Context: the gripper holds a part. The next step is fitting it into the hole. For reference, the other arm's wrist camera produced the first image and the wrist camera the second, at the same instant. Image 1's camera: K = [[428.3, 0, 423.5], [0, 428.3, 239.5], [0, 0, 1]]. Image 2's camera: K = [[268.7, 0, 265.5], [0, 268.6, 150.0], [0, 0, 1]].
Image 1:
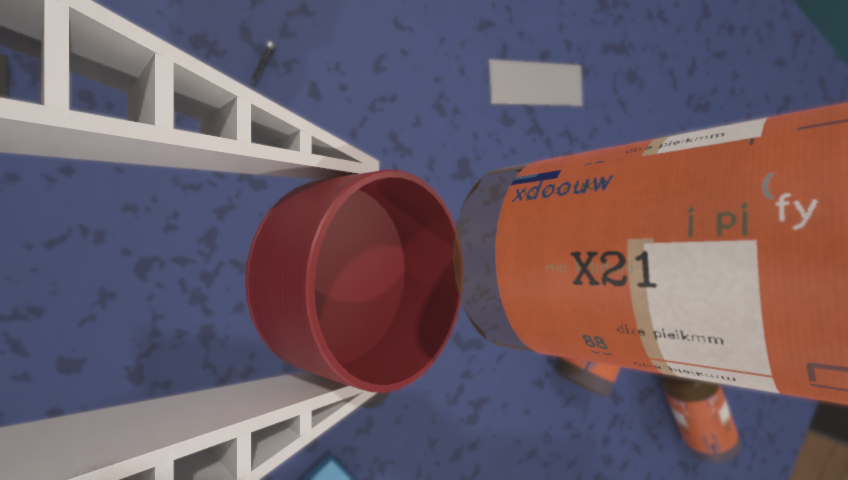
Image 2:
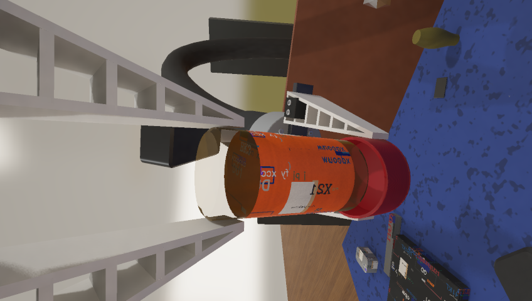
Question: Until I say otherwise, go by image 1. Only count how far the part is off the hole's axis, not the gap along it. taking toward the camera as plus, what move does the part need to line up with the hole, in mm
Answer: +10.5 mm
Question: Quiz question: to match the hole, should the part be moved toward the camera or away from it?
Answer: Toward it
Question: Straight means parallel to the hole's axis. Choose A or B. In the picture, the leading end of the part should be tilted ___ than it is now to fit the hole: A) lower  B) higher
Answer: B
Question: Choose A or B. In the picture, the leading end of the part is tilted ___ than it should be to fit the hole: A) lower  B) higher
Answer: A
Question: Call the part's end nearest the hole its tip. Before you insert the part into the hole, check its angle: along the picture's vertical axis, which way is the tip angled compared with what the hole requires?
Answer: Down
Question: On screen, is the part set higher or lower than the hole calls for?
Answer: higher
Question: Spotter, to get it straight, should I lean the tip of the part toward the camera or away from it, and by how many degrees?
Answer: Toward the camera, 5°
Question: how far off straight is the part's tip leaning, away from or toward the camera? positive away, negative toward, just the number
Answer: +5°
